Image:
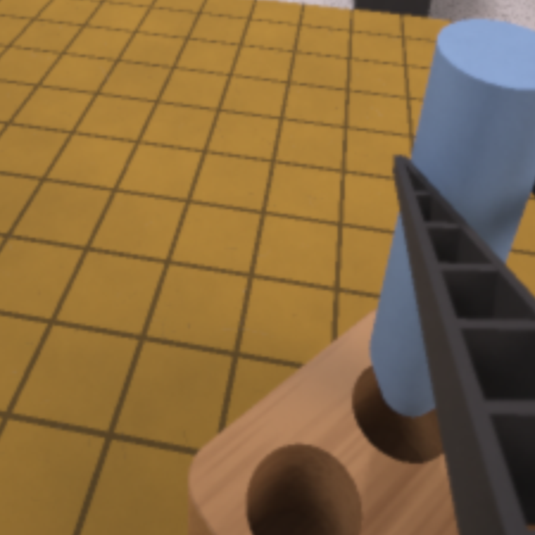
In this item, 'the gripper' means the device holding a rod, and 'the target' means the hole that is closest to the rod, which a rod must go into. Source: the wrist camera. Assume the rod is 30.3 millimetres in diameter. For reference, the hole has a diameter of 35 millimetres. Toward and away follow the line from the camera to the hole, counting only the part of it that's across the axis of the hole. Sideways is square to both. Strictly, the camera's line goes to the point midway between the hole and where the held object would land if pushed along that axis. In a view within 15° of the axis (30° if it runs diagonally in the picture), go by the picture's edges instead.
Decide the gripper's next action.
It's lined up and straight, so slide it straight in.
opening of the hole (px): [403, 408]
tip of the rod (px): [407, 390]
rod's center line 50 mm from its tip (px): [435, 291]
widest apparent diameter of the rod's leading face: 58 px
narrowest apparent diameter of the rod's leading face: 46 px
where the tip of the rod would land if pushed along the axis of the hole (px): [402, 405]
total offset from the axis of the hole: 1.0 mm
